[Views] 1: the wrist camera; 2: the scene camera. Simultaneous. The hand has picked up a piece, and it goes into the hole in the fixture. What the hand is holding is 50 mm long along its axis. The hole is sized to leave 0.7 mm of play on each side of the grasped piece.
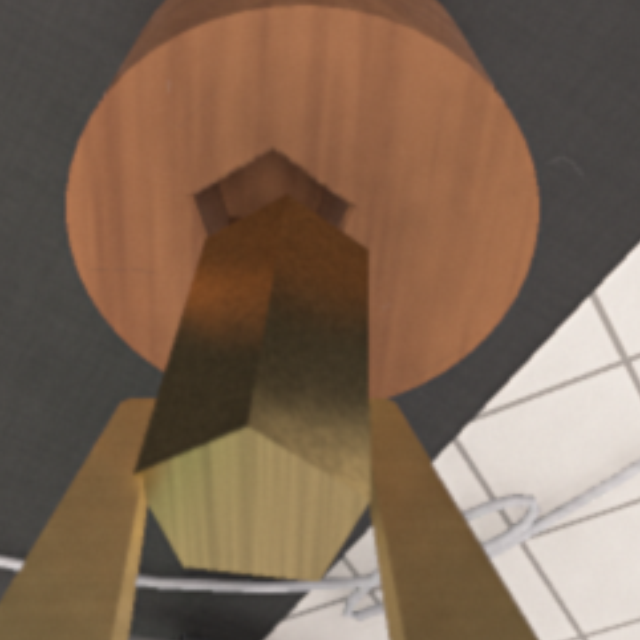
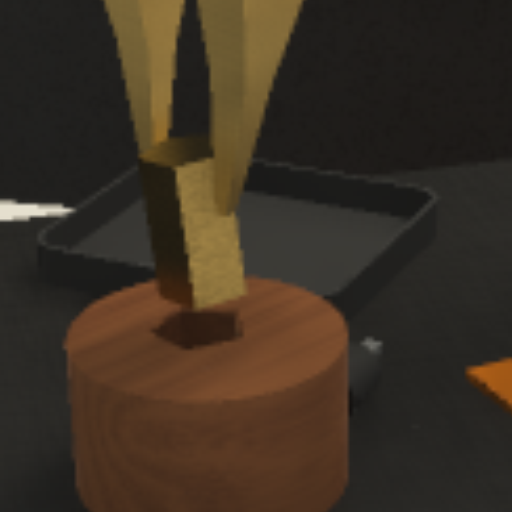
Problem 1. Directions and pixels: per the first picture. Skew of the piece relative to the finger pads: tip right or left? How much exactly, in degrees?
Right, 7°
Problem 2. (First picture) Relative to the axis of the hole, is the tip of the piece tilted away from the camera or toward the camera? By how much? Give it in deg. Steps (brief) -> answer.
Tip at (285, 265)
50 mm back along its center line: (249, 510)
If it were straight, that would be at (280, 496)
The difference has a component of 17.6 px away from the camera
At about 5.63 px/mm, that's 17.6 / 5.63 = 3.1 mm
Its back end leans asin(3.1 / 50) = 4° that way, so its tip points toward the camera
Answer: Toward, 4°
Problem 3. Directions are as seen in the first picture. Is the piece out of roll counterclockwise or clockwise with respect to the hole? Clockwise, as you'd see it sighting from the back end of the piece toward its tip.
Counterclockwise
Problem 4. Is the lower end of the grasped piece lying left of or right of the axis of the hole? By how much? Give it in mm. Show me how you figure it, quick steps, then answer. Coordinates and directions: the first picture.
Tip at (285, 265), hole at (269, 224)
Gap along the axis ≈ 14.9 mm
Pushed straight in, it lands at (287, 222)
Its miss has a component of 17.4 px right
Scale that way ≈ 5.0 px/mm
Offset = 17.4 / 5.0 = 3.5 mm
Answer: Right, 3.5 mm
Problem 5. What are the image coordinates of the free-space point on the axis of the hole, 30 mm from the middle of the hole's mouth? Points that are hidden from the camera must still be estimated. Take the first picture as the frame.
(263, 320)
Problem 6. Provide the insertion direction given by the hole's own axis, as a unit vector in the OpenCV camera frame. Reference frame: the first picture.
[0.05, -0.42, 0.91]
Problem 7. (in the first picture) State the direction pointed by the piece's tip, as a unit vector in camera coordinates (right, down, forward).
[0.12, -0.47, 0.87]
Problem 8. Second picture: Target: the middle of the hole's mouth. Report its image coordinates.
(198, 326)
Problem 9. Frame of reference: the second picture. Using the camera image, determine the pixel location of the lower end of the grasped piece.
(205, 289)
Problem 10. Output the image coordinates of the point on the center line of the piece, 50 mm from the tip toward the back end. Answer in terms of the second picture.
(185, 150)
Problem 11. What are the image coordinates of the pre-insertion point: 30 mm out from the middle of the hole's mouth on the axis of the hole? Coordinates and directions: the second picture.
(195, 246)
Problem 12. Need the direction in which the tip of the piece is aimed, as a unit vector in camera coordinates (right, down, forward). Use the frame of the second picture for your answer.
[0.14, 0.90, 0.41]
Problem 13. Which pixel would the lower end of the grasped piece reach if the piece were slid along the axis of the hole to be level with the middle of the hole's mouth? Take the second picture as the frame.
(206, 329)
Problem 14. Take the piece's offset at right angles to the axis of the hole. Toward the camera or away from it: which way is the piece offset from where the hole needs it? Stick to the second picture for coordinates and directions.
Toward
